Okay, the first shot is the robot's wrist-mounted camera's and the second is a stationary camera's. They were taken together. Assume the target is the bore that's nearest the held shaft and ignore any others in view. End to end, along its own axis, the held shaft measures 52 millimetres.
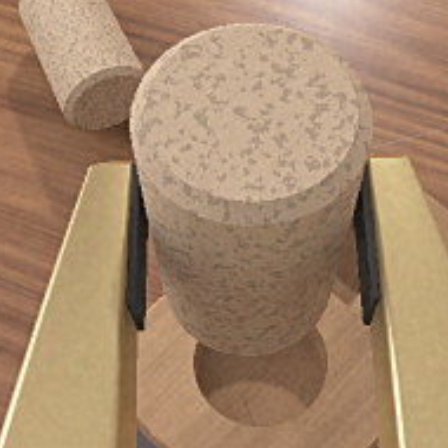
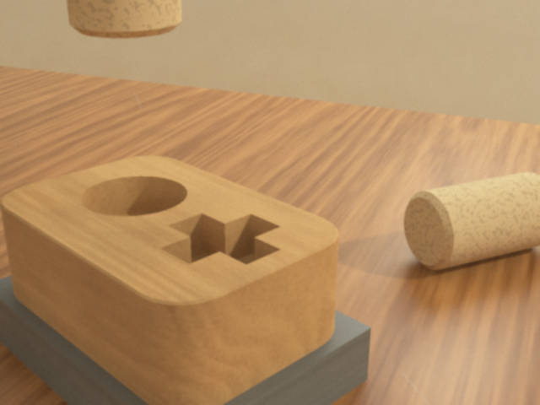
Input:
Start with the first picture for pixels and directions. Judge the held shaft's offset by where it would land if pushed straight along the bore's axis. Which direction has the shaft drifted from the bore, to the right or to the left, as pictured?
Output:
It has drifted to the left.
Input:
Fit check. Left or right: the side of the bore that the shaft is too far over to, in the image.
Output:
Left
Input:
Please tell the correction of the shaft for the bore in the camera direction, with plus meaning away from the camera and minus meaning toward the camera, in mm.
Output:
-0.8 mm
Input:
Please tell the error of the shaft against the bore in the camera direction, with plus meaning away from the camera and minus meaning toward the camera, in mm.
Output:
+0.8 mm
